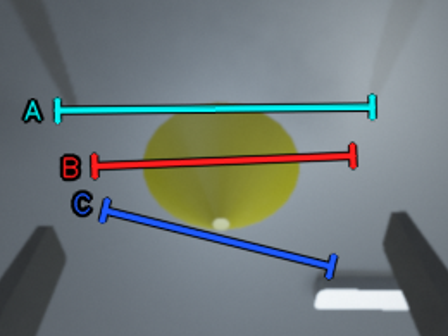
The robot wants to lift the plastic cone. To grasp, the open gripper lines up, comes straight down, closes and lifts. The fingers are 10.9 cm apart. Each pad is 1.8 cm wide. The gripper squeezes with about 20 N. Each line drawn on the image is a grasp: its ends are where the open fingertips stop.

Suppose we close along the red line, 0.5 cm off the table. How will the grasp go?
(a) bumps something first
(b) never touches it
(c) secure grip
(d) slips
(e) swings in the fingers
d
